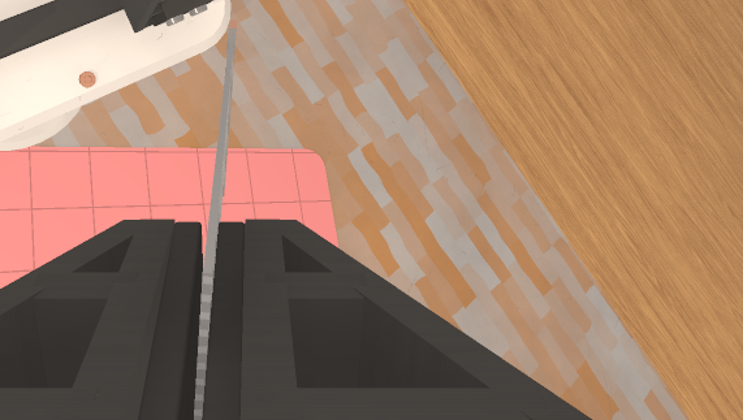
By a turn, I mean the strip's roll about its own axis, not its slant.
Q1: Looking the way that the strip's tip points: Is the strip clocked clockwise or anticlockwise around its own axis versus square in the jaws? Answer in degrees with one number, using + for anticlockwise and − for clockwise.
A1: -5
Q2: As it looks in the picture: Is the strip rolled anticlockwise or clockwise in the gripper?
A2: Clockwise
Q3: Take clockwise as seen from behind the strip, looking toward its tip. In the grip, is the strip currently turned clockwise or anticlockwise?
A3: Clockwise
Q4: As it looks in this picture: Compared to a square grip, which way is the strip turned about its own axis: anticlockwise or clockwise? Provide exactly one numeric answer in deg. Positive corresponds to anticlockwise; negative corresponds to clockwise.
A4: -5
